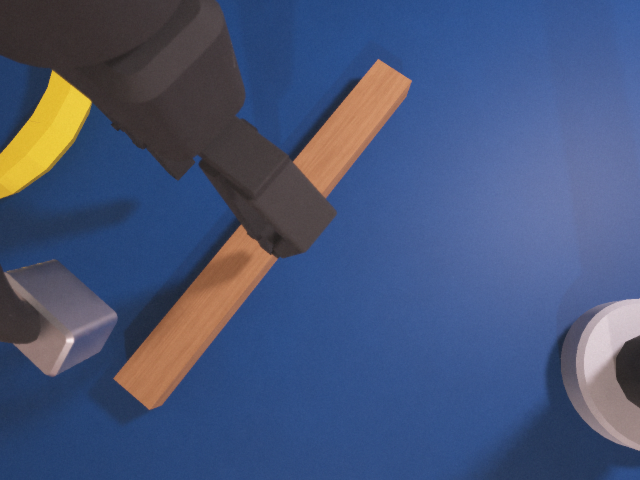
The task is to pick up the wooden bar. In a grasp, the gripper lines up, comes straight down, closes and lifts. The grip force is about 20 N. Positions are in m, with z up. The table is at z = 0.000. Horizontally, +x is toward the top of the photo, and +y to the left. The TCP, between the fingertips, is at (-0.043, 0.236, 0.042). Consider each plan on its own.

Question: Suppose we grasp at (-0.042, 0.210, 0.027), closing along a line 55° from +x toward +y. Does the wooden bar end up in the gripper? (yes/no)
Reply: no

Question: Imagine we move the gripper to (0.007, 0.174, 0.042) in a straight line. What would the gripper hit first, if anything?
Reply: Nothing

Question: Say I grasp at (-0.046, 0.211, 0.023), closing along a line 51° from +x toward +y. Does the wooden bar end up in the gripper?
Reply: No.

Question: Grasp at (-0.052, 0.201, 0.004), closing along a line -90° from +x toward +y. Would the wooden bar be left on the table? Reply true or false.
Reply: true

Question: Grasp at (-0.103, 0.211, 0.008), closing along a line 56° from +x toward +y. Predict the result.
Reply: A finger hits the wooden bar on the way in.
